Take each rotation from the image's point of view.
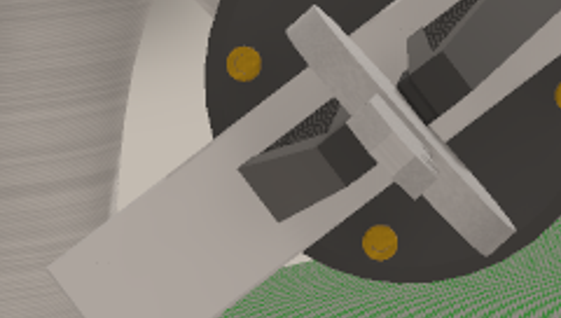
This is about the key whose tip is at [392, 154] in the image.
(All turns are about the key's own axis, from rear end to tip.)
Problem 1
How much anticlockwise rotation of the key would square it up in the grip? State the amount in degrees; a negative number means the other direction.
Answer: -4
